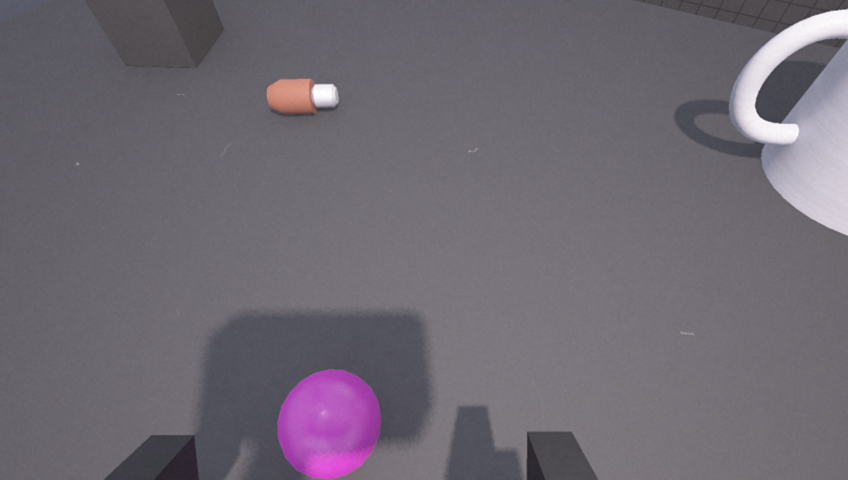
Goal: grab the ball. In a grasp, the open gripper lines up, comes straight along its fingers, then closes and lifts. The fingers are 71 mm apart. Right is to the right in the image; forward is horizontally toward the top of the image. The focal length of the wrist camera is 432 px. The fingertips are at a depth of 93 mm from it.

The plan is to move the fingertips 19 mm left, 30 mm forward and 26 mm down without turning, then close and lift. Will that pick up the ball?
No
